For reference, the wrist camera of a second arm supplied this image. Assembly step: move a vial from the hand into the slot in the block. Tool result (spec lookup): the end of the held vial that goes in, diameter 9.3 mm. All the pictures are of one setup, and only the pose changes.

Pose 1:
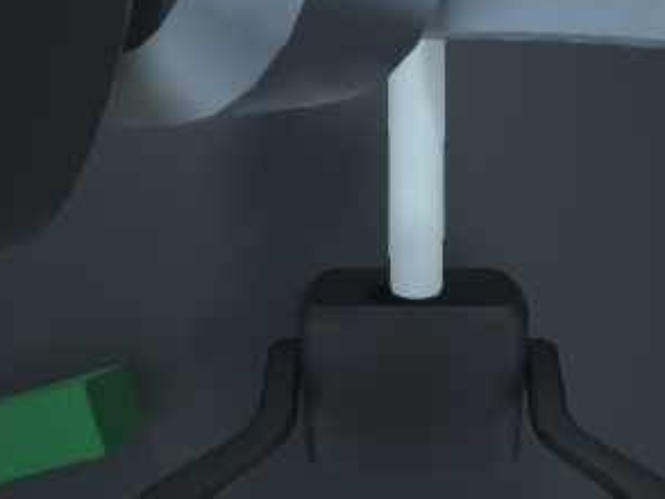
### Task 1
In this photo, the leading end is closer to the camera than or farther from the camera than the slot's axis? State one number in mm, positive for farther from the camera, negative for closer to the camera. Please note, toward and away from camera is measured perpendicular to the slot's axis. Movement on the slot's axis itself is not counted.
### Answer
-3
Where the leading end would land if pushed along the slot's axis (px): [416, 298]
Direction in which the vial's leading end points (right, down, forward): [0.00, 0.91, 0.41]

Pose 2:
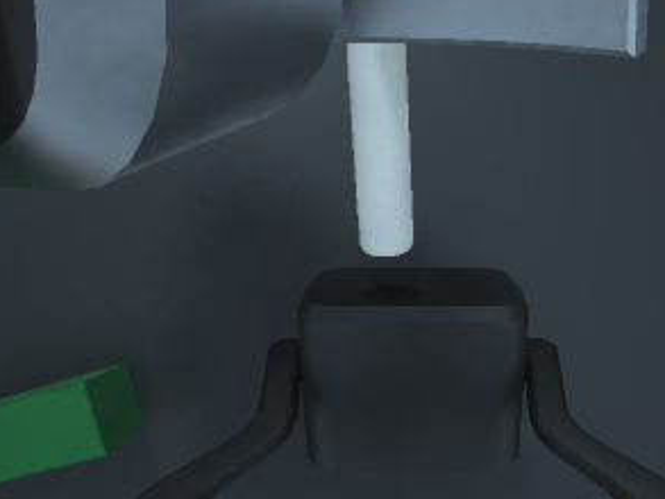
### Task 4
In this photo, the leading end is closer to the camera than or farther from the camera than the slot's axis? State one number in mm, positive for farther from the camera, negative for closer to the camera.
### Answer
-2
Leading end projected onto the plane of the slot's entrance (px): [387, 297]
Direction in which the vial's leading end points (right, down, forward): [0.04, 0.84, 0.54]

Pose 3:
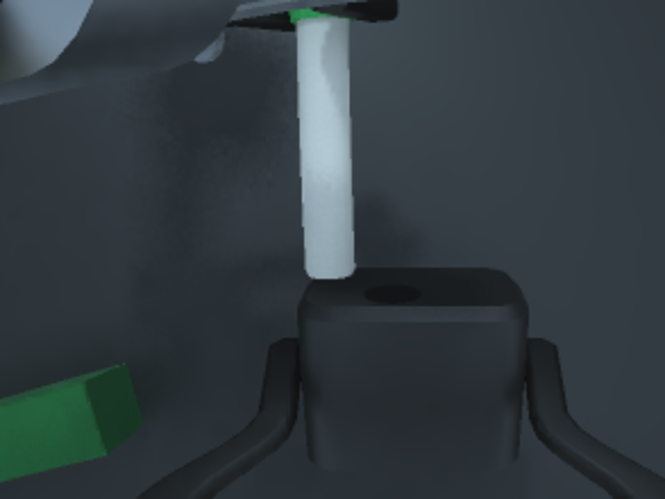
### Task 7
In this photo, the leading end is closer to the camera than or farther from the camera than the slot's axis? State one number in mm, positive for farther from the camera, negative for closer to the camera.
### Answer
7
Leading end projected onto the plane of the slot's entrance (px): [331, 284]
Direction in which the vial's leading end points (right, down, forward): [0.01, 0.94, 0.35]

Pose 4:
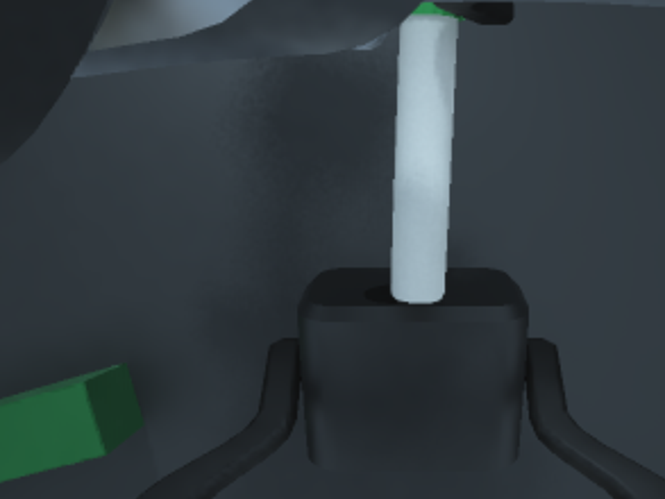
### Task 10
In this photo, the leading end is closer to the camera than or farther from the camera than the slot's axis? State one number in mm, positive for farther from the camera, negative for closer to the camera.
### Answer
-6
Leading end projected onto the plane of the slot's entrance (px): [417, 304]
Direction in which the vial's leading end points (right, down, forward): [-0.04, 0.94, 0.35]

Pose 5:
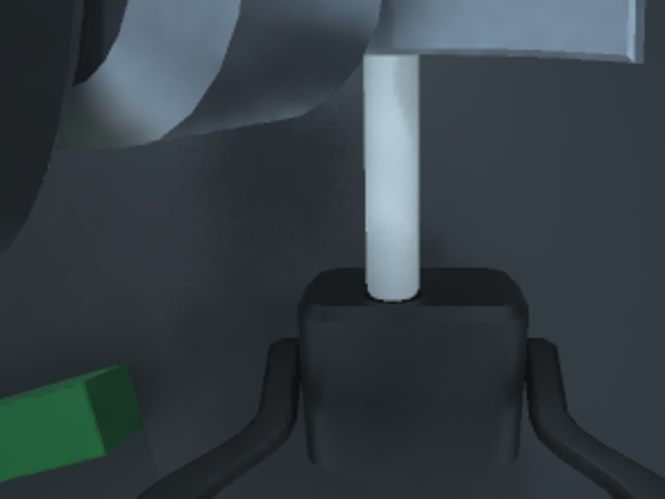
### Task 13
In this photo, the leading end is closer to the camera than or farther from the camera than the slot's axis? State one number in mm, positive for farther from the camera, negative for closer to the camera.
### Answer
0
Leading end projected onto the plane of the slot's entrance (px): [392, 293]
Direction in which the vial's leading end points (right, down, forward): [0.00, 0.91, 0.41]

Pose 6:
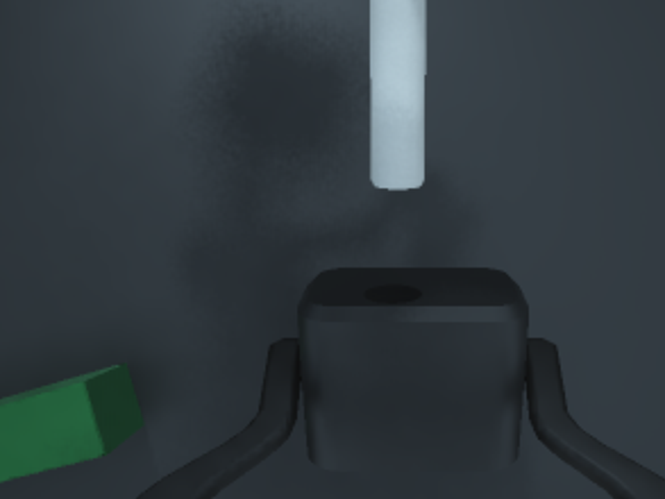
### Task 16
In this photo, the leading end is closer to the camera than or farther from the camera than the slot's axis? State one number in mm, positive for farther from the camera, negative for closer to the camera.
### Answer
2
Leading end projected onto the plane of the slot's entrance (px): [398, 290]
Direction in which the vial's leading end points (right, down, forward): [0.00, 0.91, 0.41]

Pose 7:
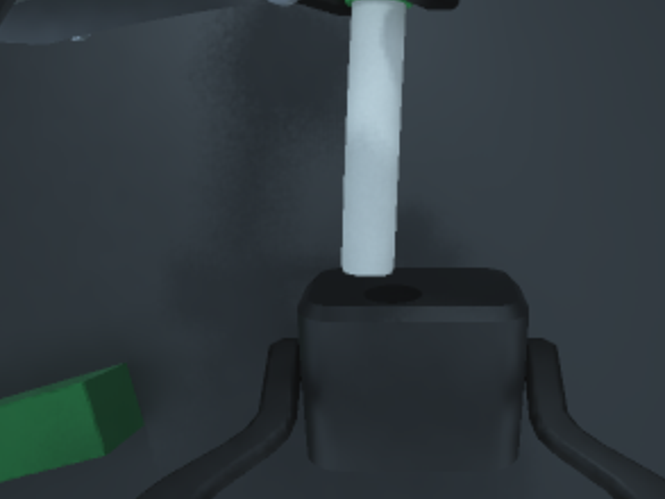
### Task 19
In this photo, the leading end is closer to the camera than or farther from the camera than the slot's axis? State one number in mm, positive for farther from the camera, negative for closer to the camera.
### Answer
-2
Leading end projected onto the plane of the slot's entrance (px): [368, 297]
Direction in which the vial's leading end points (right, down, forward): [-0.05, 0.95, 0.30]

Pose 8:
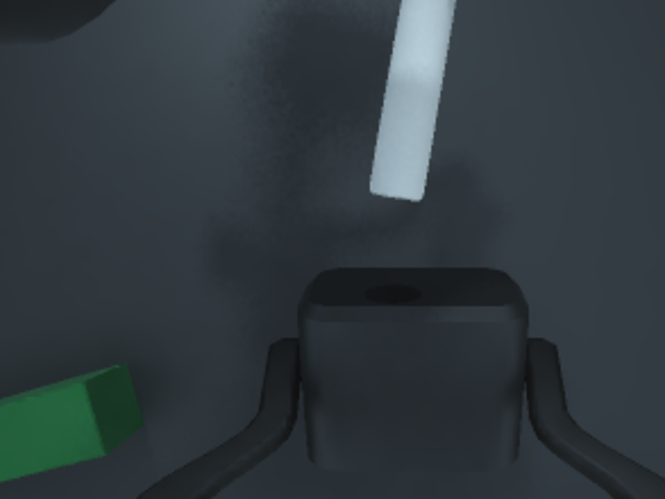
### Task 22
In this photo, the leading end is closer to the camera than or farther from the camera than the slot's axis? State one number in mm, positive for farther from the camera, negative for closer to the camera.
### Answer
-3
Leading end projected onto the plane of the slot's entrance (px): [396, 298]
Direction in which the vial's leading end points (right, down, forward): [-0.16, 0.97, 0.19]
